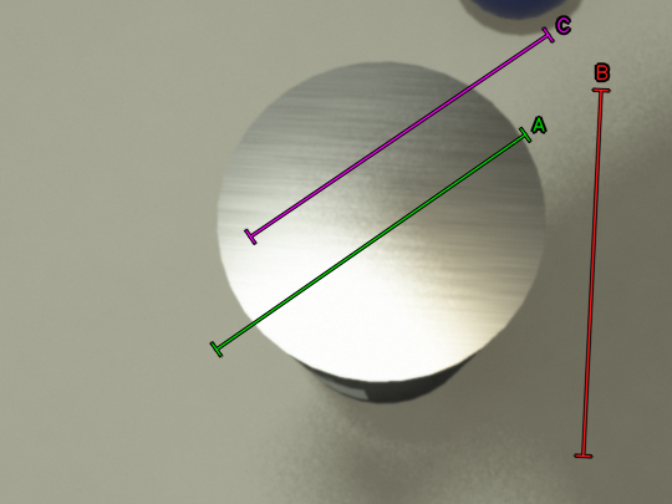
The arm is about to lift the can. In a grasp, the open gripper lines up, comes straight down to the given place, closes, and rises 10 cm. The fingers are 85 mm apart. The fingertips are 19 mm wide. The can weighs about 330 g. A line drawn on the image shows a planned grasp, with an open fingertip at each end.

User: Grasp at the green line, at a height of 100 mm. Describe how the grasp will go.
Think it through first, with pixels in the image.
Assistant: Open fingertips: [216, 349] and [525, 134]
Way in: clear.
The fingers overlap it by 22 mm from their tips.
Width at the pads: 65 mm
Once gripped, the pads press on it head-on.
Weight: about 330 g
Center of mass: [383, 270], 1 mm horizontally from the middle of where it's gripped
The pads can hold that.
Answer: It's held firmly, and lifts cleanly.
